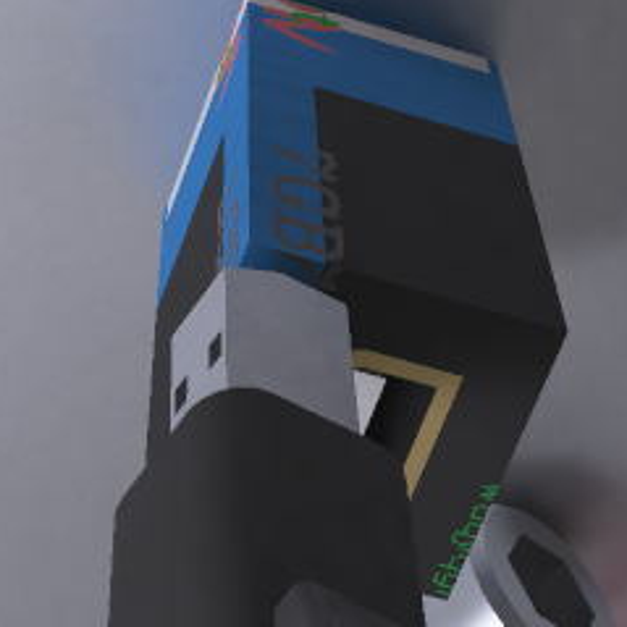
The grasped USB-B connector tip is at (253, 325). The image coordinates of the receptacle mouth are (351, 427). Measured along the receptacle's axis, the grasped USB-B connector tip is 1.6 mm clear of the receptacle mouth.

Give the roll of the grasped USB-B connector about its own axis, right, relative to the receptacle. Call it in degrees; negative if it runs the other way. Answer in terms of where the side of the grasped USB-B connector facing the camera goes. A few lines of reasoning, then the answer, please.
Across its tip, its midline runs from (198, 298) to (307, 351)
Matched to the receptacle, that would run from (192, 309) to (314, 340)
So it's rolled about 13° right
Answer: 13
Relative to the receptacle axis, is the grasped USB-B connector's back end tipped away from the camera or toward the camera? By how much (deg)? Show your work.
If it were straight, the grasped USB-B connector would be seen about 38° from end-on
It's seen about 41° from end-on
Its back end leans 41 - 38 = 3° away from the camera, so its tip points toward the camera
Answer: Away, 3 deg
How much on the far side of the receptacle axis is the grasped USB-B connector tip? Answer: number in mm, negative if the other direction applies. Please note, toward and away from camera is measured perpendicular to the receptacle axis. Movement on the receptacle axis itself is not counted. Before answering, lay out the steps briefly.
Tip at (253, 325), receptacle at (351, 427)
Gap along the axis ≈ 1.6 mm
Pushed straight in, it lands at (253, 307)
Its miss has a component of 125.0 px toward the camera
Scale that way ≈ 14.56 px/mm
Offset = 125.0 / 14.56 = 8.6 mm
Answer: -8.6
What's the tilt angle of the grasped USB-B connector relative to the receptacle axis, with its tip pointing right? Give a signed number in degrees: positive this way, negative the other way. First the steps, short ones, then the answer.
Tip at (253, 325)
10 mm back along its center line: (258, 463)
If it were straight, that would be at (254, 453)
The difference has a component of 3.4 px right
At about 19.56 px/mm, that's 3.4 / 19.56 = 0.2 mm
Its back end leans asin(0.2 / 10) = 1° that way, so its tip points left
Answer: -1
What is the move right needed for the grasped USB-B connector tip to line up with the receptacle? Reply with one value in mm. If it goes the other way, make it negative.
5.4
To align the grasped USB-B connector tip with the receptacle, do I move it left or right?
Right
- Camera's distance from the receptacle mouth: 11.5 cm
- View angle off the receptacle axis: 41 deg
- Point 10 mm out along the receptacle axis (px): (362, 561)
